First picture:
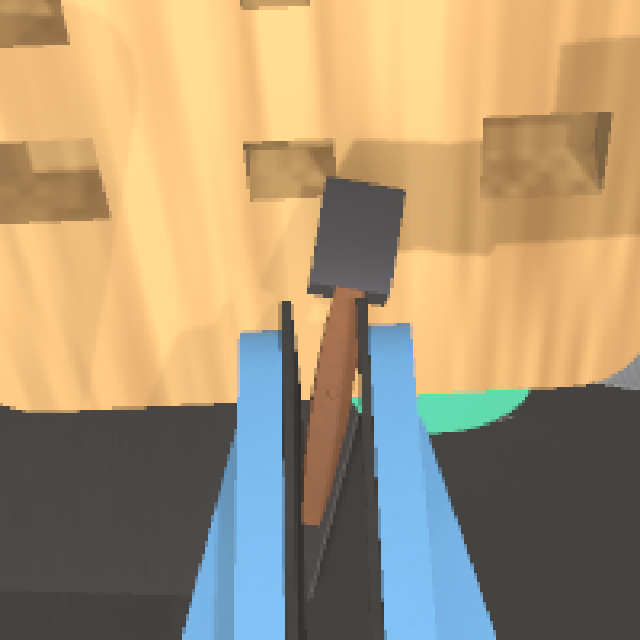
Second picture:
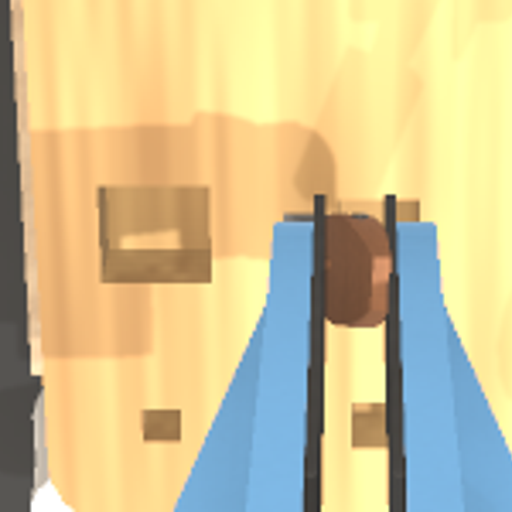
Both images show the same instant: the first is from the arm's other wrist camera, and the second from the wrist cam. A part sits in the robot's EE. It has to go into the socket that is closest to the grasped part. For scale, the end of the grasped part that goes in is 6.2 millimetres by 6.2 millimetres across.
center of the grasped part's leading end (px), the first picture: (364,190)
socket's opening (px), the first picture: (291,170)
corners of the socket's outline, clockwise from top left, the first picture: (242,142), (334,137), (337,196), (250,200)
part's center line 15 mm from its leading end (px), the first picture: (333,379)
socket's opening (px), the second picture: (380,234)
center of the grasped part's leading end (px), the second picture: (315,250)
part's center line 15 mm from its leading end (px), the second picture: (350,268)
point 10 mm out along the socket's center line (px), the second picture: (381,301)
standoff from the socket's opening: 2.5 mm
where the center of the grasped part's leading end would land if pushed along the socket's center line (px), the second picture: (316,234)
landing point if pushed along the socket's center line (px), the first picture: (362,166)
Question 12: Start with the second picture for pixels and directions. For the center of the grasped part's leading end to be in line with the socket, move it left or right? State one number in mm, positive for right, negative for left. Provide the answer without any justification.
+5.7
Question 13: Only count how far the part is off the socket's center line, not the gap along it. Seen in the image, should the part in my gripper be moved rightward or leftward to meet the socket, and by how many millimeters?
Rightward, 5.7 mm
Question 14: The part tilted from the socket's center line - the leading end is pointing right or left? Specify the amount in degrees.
12° left
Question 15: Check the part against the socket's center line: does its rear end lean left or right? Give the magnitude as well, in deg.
12° right
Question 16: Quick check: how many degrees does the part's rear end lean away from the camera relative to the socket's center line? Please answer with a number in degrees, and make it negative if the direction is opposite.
-28
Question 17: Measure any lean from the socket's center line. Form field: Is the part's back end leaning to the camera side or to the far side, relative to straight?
The back end leans 28° to the camera side.
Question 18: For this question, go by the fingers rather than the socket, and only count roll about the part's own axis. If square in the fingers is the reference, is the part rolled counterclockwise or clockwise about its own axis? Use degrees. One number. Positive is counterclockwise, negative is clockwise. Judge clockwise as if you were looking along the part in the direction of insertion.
-4
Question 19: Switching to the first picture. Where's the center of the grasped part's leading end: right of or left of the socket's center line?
right
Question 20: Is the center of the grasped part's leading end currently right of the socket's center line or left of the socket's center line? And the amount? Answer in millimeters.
5.7 mm right
